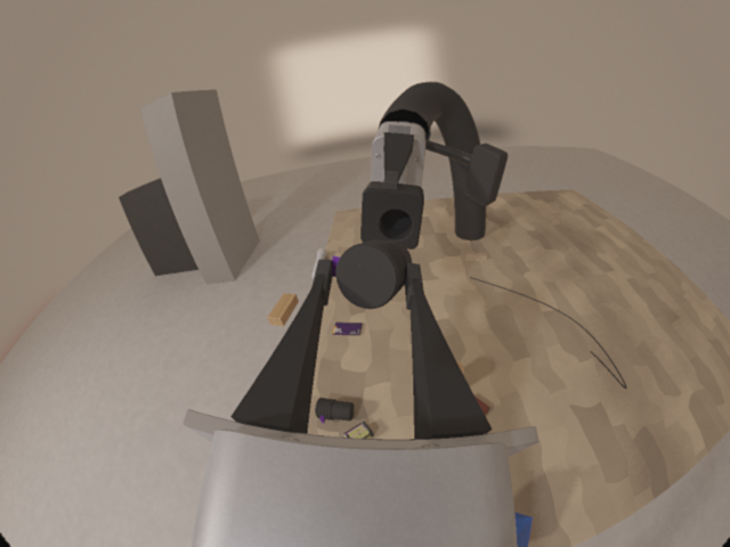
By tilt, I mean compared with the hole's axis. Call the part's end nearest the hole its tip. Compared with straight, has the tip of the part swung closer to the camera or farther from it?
farther

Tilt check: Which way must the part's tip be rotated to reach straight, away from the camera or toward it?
The tip must be rotated 18° toward the camera.

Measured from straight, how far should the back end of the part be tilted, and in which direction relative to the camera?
18°, away from the camera

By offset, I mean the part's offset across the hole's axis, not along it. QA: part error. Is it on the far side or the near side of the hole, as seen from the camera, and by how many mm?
Near side, 3 mm

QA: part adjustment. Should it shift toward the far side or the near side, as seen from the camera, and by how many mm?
Far side, 3 mm

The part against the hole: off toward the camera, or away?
toward the camera

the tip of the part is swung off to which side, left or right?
right
